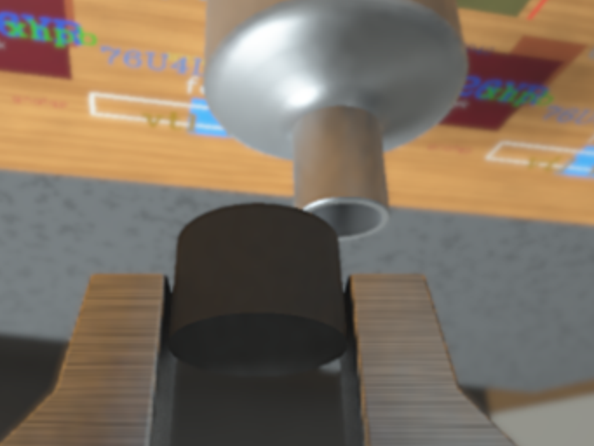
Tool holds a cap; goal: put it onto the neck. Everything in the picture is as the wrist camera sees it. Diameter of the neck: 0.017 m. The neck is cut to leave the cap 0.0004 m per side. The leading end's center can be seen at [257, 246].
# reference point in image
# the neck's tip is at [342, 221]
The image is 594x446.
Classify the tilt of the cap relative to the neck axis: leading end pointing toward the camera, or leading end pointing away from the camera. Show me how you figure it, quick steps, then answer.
If it were straight, the cap would be seen about 66° from end-on
It's seen about 60° from end-on
Its back end leans 66 - 60 = 6° toward the camera, so its leading end points away from the camera
=> away
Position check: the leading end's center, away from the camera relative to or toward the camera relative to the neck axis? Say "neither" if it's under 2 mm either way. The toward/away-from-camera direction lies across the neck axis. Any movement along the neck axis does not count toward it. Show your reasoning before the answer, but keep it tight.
Leading end at [257, 246], neck at [342, 221]
Gap along the axis ≈ 13.1 mm
Pushed straight on, it lands at [257, 166]
Its miss has a component of 58.2 px toward the camera
Scale that way ≈ 2.91 px/mm
Offset = 58.2 / 2.91 = 20.0 mm
=> toward
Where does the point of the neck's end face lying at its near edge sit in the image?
[344, 198]
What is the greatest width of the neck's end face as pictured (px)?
96 px
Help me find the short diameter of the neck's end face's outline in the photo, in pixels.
42 px
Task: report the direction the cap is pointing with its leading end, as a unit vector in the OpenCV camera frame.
[0.00, -0.84, 0.54]
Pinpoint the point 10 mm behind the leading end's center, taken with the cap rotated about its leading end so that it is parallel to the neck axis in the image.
[258, 314]
